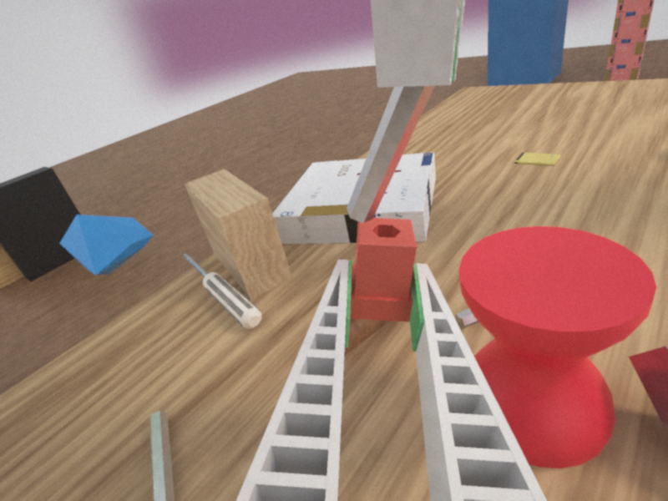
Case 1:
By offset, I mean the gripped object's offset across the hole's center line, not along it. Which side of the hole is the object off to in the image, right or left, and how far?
Left, 9.4 mm
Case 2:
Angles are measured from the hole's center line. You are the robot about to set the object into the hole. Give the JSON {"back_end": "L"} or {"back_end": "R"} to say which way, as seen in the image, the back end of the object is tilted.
{"back_end": "R"}
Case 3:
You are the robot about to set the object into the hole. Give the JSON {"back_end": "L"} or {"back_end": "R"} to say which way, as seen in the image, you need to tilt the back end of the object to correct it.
{"back_end": "L"}
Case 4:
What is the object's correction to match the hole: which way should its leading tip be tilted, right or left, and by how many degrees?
Right, 16 degrees
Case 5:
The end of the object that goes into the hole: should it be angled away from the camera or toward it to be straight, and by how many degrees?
Toward the camera, 8°
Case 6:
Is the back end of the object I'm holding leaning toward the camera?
Yes.
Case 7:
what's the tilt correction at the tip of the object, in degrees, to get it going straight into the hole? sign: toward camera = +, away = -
+8°
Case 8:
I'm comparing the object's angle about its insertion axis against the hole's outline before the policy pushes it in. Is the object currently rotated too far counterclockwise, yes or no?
No.
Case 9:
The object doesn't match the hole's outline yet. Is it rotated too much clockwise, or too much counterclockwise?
It's rotated too much clockwise.
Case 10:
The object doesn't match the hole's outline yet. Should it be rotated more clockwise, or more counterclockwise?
It should be rotated more counterclockwise.
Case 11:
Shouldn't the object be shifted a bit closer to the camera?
No
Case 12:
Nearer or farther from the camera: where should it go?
farther
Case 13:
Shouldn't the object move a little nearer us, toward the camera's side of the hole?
No
